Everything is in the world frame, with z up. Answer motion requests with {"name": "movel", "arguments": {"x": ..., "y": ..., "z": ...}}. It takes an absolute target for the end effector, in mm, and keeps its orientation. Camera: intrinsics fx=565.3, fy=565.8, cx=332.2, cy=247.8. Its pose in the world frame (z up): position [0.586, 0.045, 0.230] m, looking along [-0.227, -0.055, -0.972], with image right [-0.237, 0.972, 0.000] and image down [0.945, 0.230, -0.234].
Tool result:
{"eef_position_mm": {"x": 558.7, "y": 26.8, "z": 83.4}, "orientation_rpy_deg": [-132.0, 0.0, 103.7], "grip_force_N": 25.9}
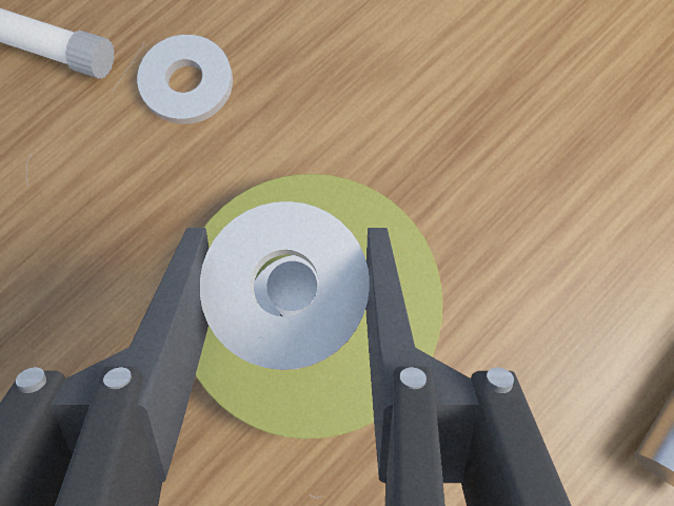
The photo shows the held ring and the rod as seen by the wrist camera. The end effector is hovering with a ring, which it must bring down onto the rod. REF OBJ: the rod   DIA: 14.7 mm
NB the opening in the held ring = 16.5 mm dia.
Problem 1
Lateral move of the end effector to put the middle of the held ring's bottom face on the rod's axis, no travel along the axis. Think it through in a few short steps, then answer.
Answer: Now at {"x": 558.7, "y": 26.8, "z": 83.4}
Move by {"x": -3.6, "y": -1.0, "z": 0.0}
x: 558.7 - 3.6 = 555.1
y: 26.8 - 1.0 = 25.8
z: 83.4 + 0.0 = 83.4
Final answer: {"name": "movel", "arguments": {"x": 555.1, "y": 25.8, "z": 83.4}}
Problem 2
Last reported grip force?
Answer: 25.9 N
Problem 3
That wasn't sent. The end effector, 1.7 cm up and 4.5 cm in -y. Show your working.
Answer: Now at {"x": 558.7, "y": 26.8, "z": 83.4}
Move by {"x": 0.0, "y": -45.0, "z": 17.0}
x: 558.7 + 0.0 = 558.7
y: 26.8 - 45.0 = -18.2
z: 83.4 + 17.0 = 100.4
Final answer: {"name": "movel", "arguments": {"x": 558.7, "y": -18.2, "z": 100.4}}
